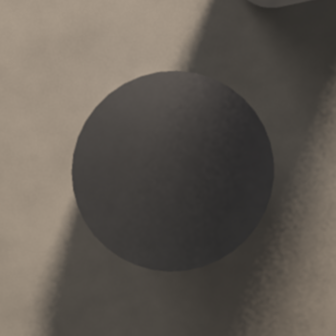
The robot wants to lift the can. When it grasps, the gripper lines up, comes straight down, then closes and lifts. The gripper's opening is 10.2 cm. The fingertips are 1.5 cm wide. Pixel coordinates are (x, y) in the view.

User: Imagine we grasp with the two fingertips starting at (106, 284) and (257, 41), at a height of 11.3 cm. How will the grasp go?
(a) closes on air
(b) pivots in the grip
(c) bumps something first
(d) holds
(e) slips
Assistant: a
